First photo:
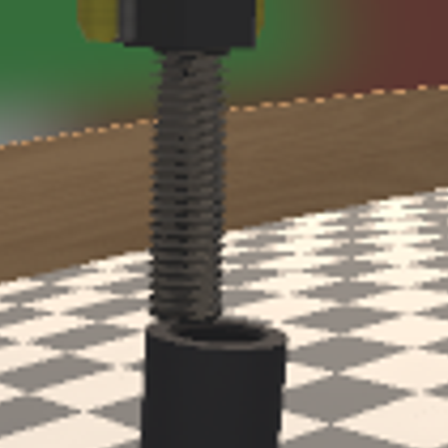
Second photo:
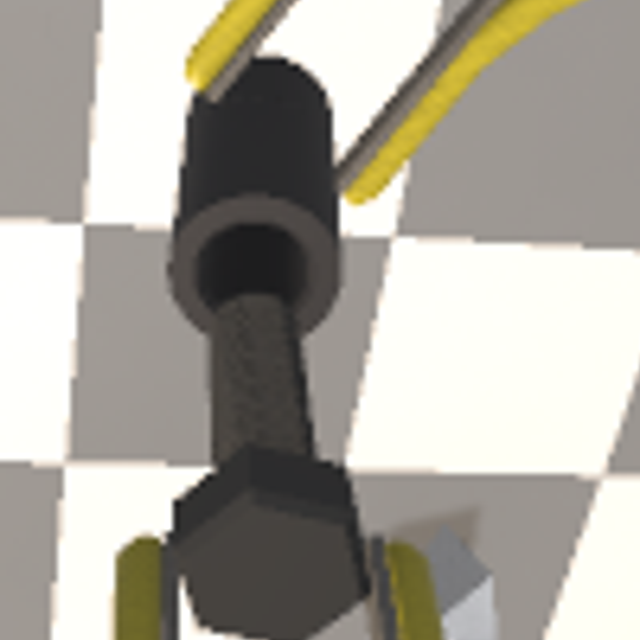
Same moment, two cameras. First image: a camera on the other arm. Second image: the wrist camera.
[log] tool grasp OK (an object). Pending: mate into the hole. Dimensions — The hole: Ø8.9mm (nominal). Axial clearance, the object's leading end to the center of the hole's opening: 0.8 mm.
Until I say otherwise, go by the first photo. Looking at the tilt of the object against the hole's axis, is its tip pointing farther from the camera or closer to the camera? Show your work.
If it were straight, the object would be seen about 78° from end-on
It's seen about 75° from end-on
Its rear end leans 78 - 75 = 3° closer to the camera, so its tip points farther from the camera
Answer: Farther
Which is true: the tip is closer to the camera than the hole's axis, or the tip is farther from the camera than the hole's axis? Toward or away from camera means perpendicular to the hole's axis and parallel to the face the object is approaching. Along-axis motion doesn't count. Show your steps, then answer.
The first photo: tip at (185, 314), hole at (217, 331)
The second photo: tip at (254, 330), hole at (255, 274)
Let g be the gap along the axis, d the offset away from the first photo's camera, and s the offset to the right in the first photo
s ≈ -3.4 mm
In the first photo it looks 1.6 mm out along the axis: 0.98 g + 0.21 d = 1.6
In the second photo it looks 0.1 mm across the axis (right is positive): -0.68 d - 0.73 s = 0.1
Solving: g = 0.9 mm, d = 3.5 mm
Answer: Farther
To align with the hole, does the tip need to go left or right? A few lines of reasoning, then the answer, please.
Tip at (185, 314), hole at (217, 331)
Gap along the axis ≈ 0.8 mm
Pushed straight in, it lands at (184, 322)
Its miss has a component of 33.3 px left
Scale that way ≈ 9.77 px/mm
Offset = 33.3 / 9.77 = 3.4 mm
Answer: Right
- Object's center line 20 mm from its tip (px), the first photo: (189, 122)
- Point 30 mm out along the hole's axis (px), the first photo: (236, 33)
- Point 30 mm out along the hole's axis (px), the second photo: (247, 485)
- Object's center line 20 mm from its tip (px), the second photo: (265, 464)
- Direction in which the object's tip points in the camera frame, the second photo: [0.02, -0.56, 0.83]
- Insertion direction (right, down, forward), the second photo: [0.07, -0.57, 0.82]
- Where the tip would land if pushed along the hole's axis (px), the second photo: (254, 325)
